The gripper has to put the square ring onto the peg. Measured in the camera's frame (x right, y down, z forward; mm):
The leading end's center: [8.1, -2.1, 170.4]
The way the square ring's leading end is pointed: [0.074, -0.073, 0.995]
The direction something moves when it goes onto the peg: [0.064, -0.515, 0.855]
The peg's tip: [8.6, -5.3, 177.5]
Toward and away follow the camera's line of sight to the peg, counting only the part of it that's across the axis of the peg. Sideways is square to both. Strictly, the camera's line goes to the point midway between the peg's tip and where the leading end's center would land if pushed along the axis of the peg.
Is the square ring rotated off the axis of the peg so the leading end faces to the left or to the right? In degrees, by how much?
Right, 1°
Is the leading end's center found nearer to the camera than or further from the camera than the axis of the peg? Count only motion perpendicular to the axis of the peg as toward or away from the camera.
Nearer
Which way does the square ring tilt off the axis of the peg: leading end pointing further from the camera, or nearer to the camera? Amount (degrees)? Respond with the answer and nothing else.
Further, 27°
